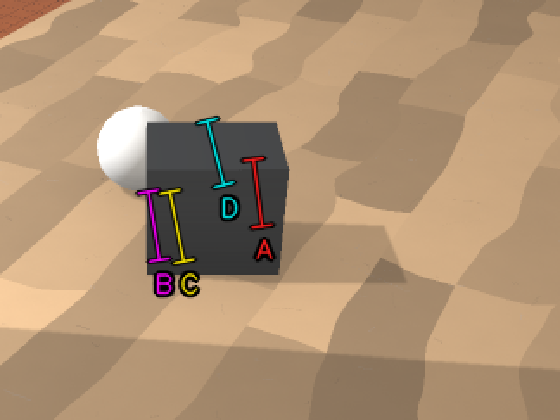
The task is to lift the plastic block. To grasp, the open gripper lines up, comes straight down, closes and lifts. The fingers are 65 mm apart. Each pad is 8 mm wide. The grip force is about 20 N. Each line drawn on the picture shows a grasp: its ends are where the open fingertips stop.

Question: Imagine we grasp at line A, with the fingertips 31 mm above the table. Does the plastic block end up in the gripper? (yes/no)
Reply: yes
